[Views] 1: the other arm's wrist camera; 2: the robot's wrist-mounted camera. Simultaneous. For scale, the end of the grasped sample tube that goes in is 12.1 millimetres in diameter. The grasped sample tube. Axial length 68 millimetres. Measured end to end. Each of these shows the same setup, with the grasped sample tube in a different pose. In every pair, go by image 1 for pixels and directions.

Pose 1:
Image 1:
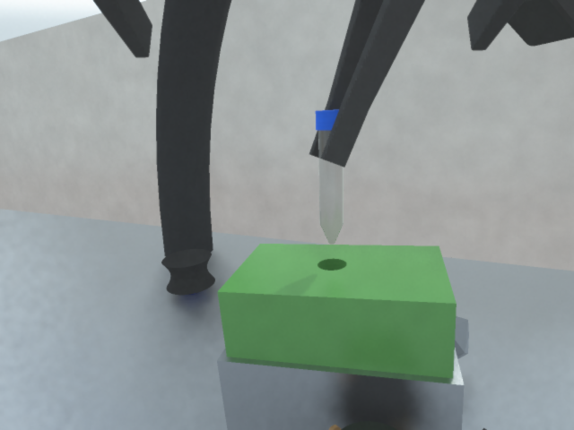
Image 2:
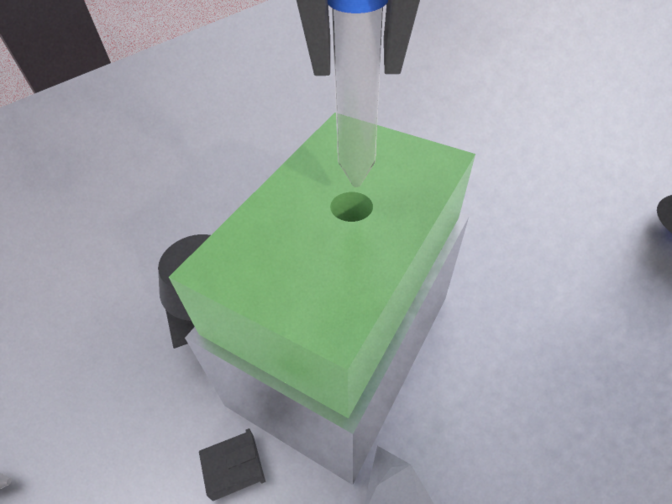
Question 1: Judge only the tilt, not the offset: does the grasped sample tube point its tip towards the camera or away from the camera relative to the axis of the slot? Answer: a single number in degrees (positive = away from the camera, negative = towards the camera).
-1
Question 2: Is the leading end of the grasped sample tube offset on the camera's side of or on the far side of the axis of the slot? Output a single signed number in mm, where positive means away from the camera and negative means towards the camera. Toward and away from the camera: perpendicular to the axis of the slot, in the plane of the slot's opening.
2
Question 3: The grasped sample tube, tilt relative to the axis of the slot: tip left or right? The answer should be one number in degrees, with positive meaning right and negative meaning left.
-2
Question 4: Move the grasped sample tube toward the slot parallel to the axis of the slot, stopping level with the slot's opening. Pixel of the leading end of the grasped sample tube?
[332, 262]
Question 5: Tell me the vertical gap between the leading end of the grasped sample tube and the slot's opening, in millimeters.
11

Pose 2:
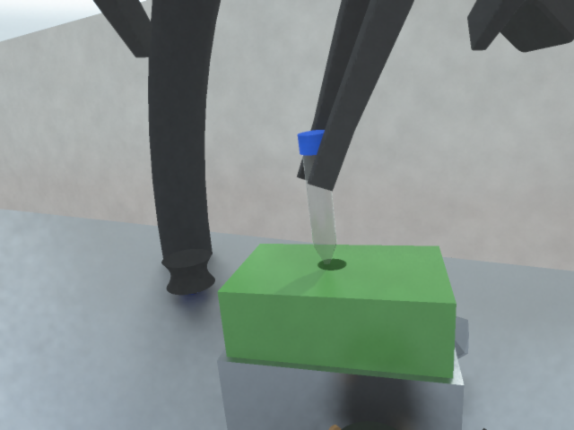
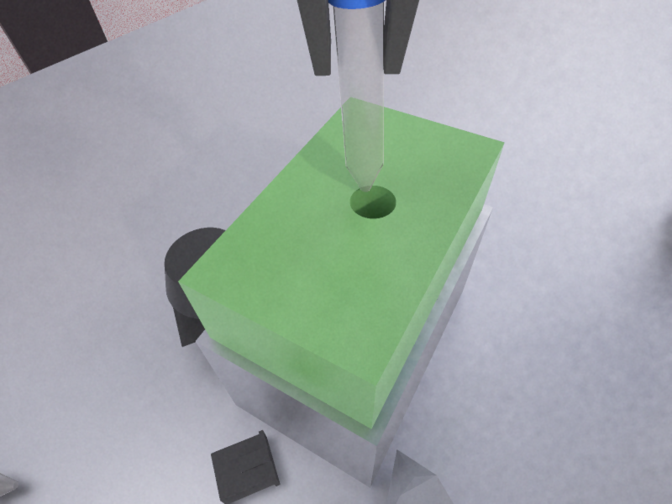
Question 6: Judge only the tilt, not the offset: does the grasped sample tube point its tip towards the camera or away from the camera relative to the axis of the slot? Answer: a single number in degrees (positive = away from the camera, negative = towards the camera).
4
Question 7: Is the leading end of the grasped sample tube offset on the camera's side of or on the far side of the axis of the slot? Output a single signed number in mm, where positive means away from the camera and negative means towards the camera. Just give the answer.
-3
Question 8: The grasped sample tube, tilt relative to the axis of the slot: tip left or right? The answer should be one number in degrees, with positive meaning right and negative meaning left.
3
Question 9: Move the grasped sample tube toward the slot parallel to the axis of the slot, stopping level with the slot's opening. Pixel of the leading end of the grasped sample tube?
[327, 267]
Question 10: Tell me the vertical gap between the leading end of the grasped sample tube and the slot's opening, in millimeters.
2

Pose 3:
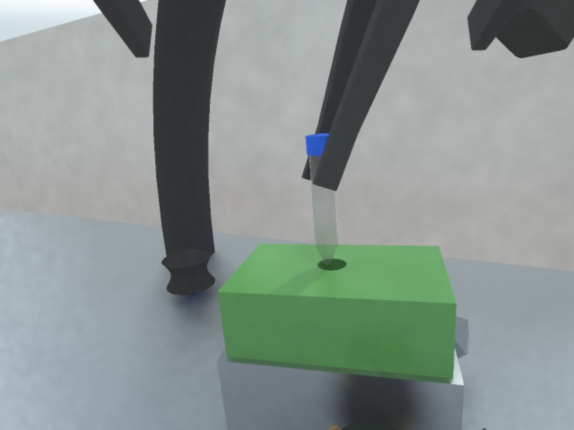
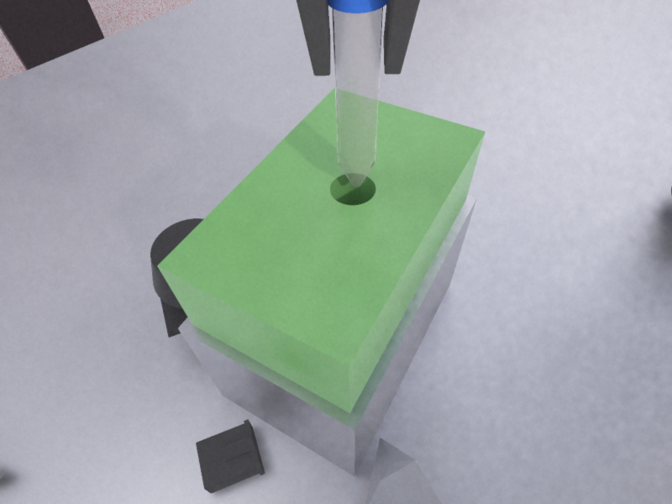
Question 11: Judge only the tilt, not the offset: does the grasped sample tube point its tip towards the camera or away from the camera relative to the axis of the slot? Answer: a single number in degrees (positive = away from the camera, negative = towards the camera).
0
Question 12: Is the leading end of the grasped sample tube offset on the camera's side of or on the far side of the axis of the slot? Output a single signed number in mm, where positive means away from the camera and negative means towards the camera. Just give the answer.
1
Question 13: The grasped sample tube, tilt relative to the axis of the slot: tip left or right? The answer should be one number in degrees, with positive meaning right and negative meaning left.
0
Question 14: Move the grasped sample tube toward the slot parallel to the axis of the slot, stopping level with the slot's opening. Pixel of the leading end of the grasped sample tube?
[327, 264]
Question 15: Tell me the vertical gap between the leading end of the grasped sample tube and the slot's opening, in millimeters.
0

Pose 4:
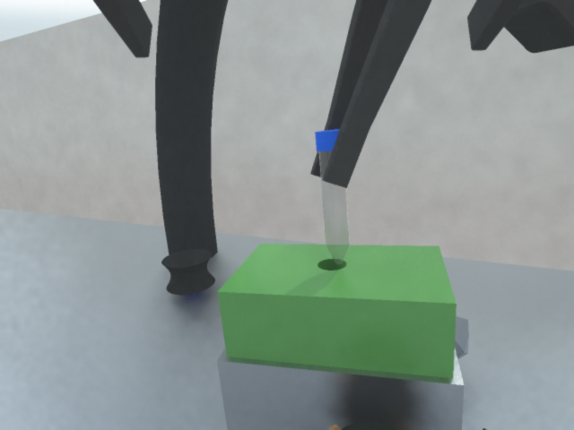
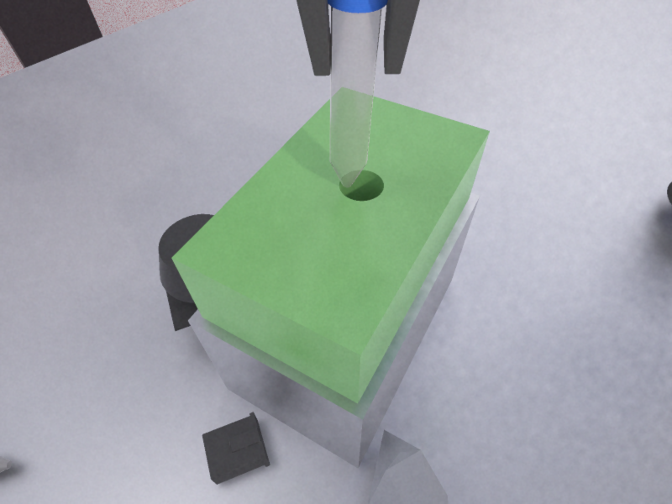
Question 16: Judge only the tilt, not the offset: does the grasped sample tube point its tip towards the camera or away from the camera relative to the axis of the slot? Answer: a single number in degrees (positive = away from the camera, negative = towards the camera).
-2
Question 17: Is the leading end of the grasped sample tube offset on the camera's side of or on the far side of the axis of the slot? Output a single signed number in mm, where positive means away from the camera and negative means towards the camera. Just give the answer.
-4
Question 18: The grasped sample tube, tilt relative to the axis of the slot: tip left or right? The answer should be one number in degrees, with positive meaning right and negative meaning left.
1
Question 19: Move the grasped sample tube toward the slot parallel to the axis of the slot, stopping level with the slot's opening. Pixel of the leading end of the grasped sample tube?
[339, 267]
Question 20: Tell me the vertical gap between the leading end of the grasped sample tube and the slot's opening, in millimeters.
2
